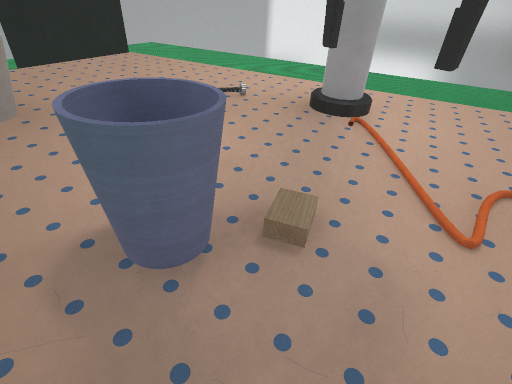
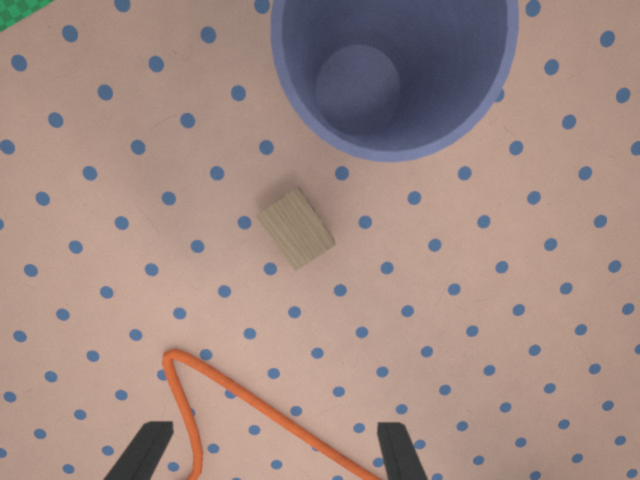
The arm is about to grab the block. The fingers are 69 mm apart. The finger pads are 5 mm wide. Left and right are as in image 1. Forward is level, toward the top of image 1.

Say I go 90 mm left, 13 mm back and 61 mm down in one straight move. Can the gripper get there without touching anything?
Yes
